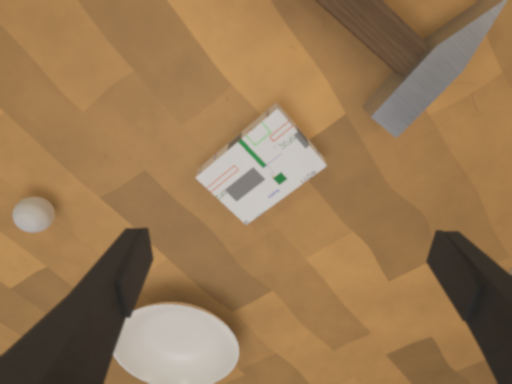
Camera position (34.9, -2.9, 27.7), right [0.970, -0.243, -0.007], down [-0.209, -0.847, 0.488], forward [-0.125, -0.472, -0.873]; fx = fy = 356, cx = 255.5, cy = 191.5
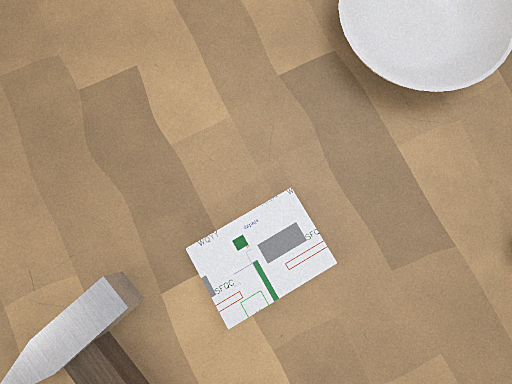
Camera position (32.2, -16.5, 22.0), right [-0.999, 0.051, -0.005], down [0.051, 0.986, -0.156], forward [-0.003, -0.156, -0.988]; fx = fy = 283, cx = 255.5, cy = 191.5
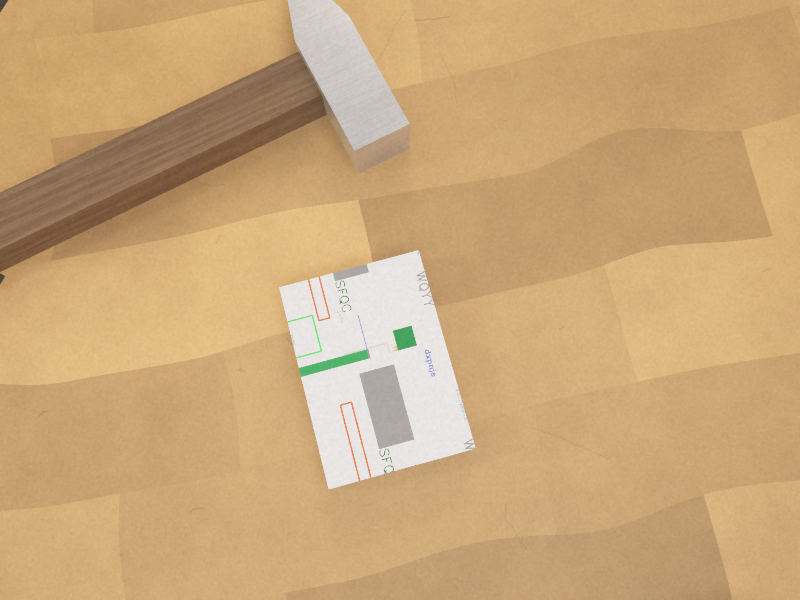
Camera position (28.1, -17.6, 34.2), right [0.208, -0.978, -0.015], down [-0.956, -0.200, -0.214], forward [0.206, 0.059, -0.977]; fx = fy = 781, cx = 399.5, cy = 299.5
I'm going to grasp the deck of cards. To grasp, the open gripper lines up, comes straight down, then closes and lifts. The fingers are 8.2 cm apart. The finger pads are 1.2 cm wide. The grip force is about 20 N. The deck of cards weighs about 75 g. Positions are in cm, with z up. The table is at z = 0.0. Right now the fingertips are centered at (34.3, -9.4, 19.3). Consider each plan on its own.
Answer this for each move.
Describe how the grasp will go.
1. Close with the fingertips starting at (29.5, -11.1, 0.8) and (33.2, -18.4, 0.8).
It's held firmly, and lifts cleanly.
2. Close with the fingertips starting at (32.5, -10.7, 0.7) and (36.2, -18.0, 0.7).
It's held firmly, and lifts cleanly.
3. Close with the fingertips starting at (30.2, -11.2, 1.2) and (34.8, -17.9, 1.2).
It's held firmly, and lifts cleanly.
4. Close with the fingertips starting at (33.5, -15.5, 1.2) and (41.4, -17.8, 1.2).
A finger hits the deck of cards on the way in.
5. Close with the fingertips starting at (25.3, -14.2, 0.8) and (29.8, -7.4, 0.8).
The fingers miss it, and close on air.
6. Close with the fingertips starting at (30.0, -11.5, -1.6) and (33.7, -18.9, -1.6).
A finger hits the table on the way in.
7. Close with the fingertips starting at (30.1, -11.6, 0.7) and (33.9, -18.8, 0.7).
It's held firmly, and lifts cleanly.
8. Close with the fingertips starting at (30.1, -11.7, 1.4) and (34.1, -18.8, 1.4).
It's held firmly, and lifts cleanly.
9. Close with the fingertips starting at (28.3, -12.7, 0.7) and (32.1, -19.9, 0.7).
It's held firmly, and lifts cleanly.
